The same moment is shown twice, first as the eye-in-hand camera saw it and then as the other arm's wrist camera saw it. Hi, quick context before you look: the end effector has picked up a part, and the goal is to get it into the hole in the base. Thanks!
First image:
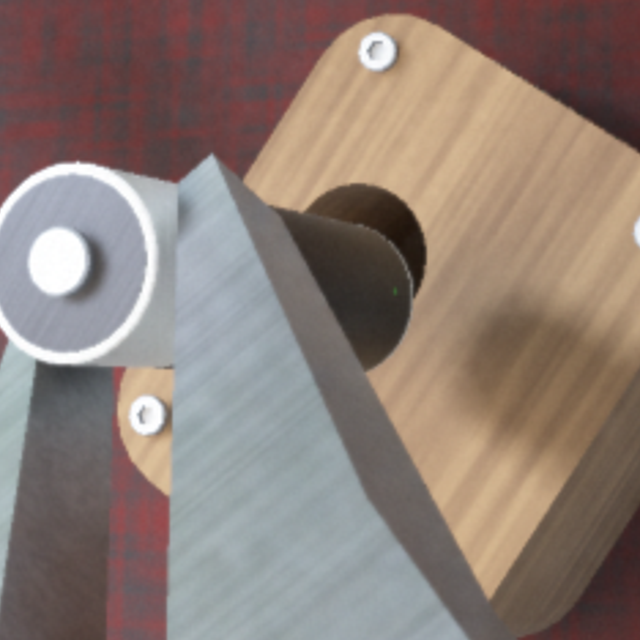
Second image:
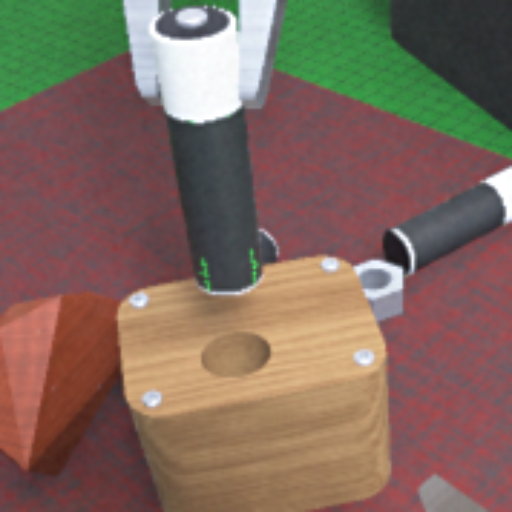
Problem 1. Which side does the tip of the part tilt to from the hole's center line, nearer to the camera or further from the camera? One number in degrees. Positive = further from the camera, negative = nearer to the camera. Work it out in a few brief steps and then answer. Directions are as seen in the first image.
If it were straight, the part would be seen about 22° from end-on
It's seen about 23° from end-on
Its tail end leans 23 - 22 = 1° further from the camera, so its tip points nearer to the camera
=> -1
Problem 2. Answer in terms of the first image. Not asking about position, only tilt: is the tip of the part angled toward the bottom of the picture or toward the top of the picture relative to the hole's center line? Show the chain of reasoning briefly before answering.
Tip at [343, 300]
50 mm back along its center line: [66, 262]
If it were straight, that would be at [85, 246]
The difference has a component of 19.9 px toward the bottom of the picture
At about 14.17 px/mm, that's 19.9 / 14.17 = 1.4 mm
Its tail end leans asin(1.4 / 50) = 2° that way, so its tip points toward the top of the picture
=> up
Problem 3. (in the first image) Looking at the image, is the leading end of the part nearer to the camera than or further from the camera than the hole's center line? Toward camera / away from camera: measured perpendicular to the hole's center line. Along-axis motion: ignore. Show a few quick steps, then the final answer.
The first image: tip at [343, 300], hole at [355, 257]
The second image: tip at [229, 275], hole at [236, 354]
Let g be the gap along the axis, d the offset away from the first image's camera, and s the offset downward in the first image
s ≈ 4.3 mm
In the first image it looks 0.1 mm out along the axis: 0.37 g + 0.93 d - 0.03 s = 0.1
In the second image it looks 16.1 mm out along the axis: 0.78 g - 0.58 d + 0.24 s = 16.1
Solving: g = 15.0 mm, d = -5.7 mm
=> nearer
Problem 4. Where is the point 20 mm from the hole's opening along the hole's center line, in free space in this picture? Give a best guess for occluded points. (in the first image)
[277, 237]
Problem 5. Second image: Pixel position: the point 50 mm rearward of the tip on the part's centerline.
[192, 22]
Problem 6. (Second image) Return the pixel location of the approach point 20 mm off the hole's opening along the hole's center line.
[220, 276]
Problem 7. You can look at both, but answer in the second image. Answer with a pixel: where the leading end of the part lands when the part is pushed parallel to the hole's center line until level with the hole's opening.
[240, 333]
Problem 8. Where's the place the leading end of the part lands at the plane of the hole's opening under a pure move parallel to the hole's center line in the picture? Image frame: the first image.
[398, 311]
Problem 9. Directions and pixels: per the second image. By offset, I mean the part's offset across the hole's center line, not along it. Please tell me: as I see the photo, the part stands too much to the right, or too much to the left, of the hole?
Too much to the right
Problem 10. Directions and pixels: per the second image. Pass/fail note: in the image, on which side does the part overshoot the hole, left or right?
Right
